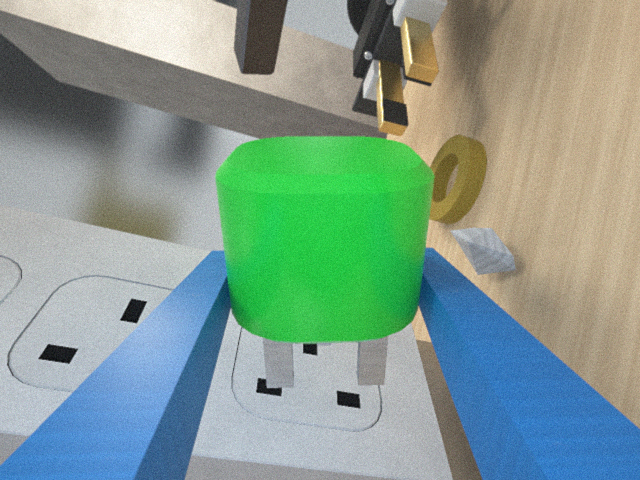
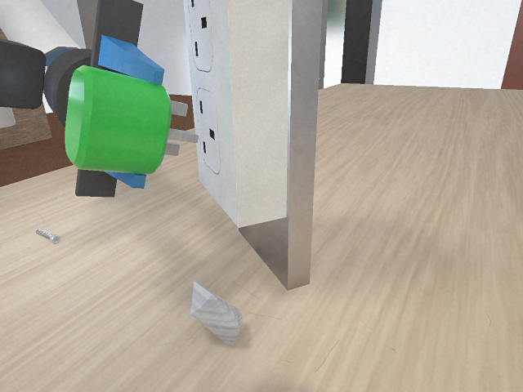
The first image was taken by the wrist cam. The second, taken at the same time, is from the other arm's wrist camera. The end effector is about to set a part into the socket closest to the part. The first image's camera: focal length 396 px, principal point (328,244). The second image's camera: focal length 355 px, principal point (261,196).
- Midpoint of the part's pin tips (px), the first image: (324,355)
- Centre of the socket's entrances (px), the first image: (310,363)
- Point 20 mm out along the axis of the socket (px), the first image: (331,317)
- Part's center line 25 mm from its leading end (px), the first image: (324,274)
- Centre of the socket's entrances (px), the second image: (207,131)
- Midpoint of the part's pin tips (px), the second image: (189,134)
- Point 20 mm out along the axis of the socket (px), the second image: (169,135)
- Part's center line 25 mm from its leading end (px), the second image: (141,126)
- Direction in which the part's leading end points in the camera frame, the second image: [0.79, 0.04, 0.62]
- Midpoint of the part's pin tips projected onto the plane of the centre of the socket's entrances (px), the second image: (206,132)
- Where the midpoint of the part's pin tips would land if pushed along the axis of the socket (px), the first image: (314,375)
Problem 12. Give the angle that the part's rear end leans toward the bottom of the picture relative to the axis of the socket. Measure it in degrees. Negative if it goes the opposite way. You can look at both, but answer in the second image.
-14
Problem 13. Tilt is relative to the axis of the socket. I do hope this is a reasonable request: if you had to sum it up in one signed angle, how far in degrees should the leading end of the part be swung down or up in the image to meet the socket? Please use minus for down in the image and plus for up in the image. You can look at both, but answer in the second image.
+14°
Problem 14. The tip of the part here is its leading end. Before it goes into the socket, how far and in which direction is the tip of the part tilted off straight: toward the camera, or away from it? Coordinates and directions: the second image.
15° away from the camera
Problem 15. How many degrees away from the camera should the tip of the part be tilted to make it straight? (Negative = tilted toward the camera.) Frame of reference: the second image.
-15°
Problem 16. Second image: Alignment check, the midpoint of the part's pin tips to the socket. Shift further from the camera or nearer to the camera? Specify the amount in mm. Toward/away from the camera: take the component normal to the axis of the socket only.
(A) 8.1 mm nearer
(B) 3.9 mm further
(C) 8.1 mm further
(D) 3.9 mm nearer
D
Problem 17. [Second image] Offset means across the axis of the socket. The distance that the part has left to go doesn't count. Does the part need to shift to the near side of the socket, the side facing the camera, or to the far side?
near
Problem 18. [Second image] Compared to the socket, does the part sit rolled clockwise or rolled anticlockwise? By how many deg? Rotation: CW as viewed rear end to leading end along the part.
1 degree clockwise
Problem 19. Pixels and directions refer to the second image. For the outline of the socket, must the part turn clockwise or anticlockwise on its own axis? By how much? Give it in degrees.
1 degree anticlockwise
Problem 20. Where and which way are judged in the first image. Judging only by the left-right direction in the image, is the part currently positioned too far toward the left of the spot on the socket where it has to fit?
No
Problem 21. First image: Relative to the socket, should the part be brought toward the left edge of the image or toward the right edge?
It should be brought toward the left edge.
